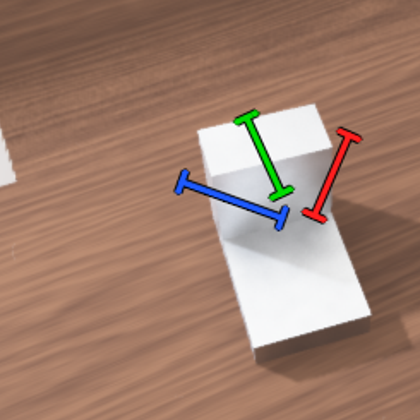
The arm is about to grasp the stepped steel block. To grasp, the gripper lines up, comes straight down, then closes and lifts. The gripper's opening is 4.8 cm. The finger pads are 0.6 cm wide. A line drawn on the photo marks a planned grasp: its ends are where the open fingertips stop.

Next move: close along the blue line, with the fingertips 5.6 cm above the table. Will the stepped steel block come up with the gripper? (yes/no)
no
